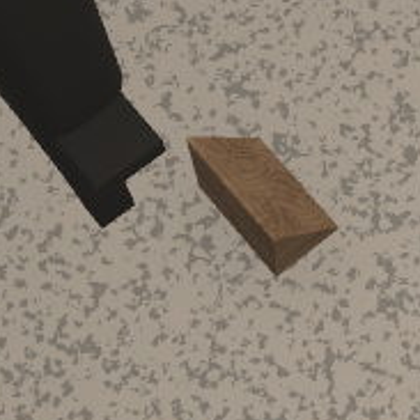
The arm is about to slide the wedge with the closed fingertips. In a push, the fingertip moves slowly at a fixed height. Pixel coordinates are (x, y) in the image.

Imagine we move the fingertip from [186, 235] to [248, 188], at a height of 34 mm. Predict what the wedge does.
It slides along with almost no turn.
